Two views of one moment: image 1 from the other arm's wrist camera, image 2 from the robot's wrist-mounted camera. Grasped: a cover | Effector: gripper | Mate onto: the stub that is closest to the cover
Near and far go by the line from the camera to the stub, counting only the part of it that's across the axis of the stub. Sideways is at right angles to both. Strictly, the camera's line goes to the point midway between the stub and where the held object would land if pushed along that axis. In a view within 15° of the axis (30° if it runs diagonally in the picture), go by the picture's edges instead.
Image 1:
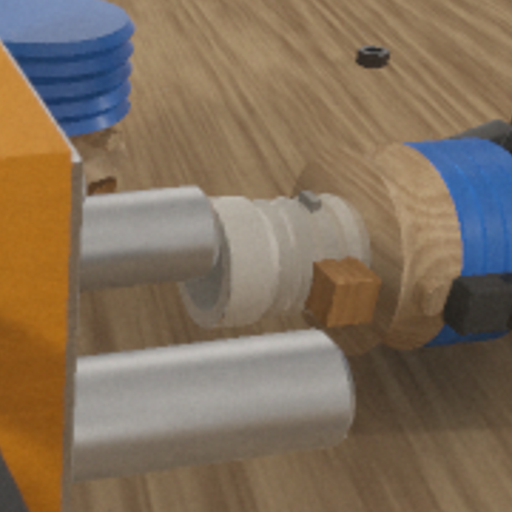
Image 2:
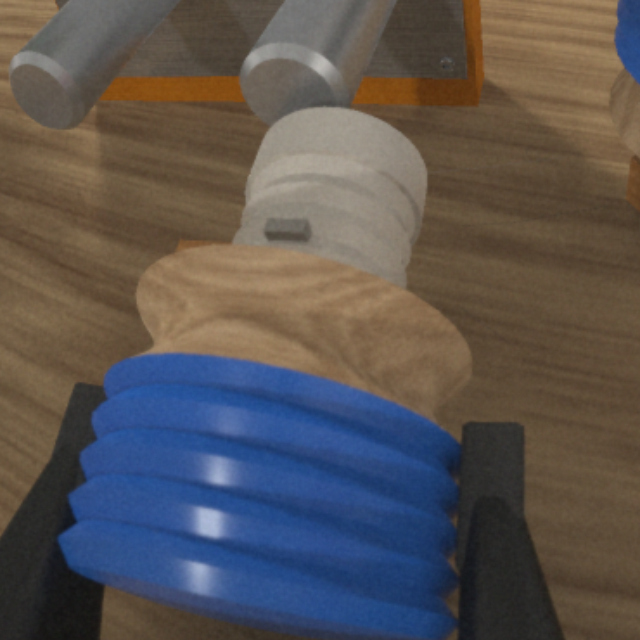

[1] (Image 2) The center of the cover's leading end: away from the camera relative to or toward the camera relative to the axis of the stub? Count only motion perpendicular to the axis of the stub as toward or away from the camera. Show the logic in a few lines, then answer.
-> Image 2: leading end at (342, 170), stub at (290, 98)
Image 1: leading end at (201, 264), stub at (204, 231)
Let g be the gap along the axis, d the offset away from image 2's camera, and s the offset to the right in image 2
s ≈ 14.7 mm
In image 2 it looks 7.4 mm out along the axis: 0.69 g + 0.72 d - 0.06 s = 7.4
In image 1 it looks 8.0 mm across the axis (down is positive): 1.0 d + 0.01 s = 8.0
Solving: g = 3.8 mm, d = 7.9 mm
Answer: Away

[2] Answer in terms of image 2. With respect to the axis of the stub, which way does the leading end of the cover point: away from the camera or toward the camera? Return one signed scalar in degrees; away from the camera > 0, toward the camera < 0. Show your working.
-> Leading end at (342, 170)
50 mm back along its center line: (286, 415)
If it were straight, that would be at (264, 405)
The difference has a component of 2.6 px away from the camera
At about 2.54 px/mm, that's 2.6 / 2.54 = 1.0 mm
Its tail end leans asin(1.0 / 50) = 1° that way, so its leading end points toward the camera
Answer: -1

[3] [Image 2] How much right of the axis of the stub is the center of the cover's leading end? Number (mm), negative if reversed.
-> +14.7

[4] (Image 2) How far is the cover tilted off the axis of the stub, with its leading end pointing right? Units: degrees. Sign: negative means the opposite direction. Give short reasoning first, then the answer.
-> Leading end at (342, 170)
50 mm back along its center line: (286, 415)
If it were straight, that would be at (264, 405)
The difference has a component of 24.5 px right
At about 6.73 px/mm, that's 24.5 / 6.73 = 3.6 mm
Its tail end leans asin(3.6 / 50) = 4° that way, so its leading end points left
Answer: -4
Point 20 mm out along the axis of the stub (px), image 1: (283, 223)
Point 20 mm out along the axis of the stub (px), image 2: (252, 173)
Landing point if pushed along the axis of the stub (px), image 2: (347, 157)
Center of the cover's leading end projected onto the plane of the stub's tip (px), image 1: (186, 265)
